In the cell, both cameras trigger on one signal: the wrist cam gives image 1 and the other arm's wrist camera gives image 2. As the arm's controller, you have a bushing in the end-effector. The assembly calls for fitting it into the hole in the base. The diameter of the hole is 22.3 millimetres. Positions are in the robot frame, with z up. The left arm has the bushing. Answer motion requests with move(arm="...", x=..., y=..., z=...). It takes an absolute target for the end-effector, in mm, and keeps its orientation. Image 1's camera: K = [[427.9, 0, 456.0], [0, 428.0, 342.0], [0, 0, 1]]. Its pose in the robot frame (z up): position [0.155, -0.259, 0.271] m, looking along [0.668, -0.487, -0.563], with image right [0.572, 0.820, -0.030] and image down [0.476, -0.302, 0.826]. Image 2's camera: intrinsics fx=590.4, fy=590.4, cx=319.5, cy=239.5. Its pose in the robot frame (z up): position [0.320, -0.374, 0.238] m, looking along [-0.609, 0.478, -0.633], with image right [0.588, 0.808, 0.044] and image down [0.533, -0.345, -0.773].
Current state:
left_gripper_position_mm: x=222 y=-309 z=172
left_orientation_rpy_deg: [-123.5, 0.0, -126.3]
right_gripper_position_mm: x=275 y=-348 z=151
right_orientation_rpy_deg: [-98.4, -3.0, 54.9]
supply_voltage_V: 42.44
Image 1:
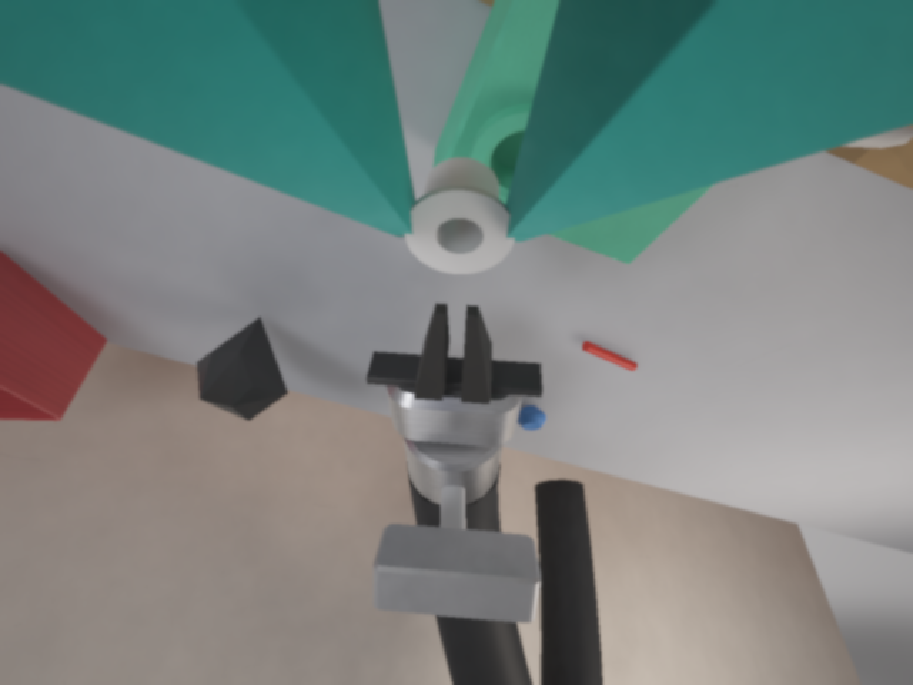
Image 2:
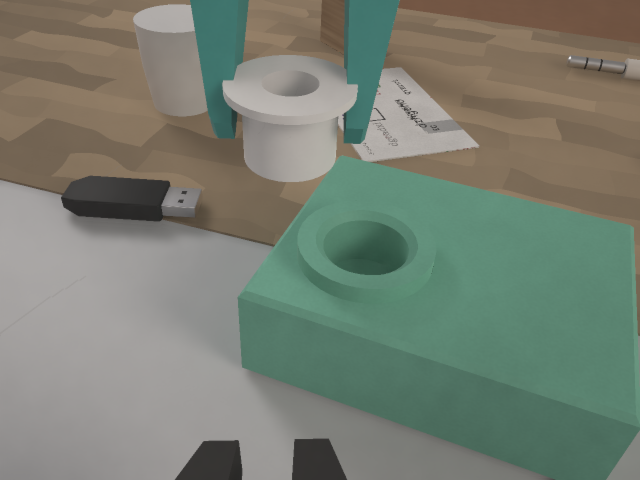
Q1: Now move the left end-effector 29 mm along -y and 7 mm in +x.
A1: move(arm="left", x=229, y=-338, z=172)

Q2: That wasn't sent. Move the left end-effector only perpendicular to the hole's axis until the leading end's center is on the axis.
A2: move(arm="left", x=238, y=-296, z=172)
